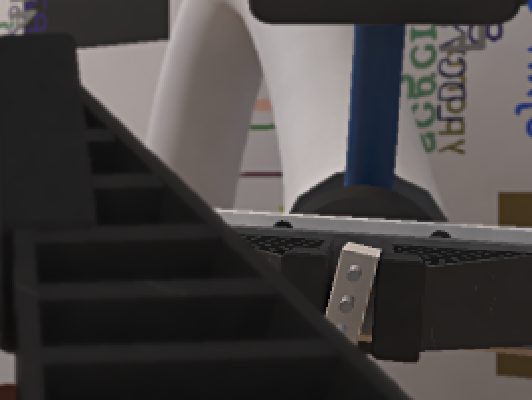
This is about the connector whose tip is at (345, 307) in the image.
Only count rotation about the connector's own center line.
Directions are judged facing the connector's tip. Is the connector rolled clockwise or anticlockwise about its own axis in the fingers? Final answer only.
Clockwise
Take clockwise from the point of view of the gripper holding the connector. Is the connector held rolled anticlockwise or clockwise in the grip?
Anticlockwise
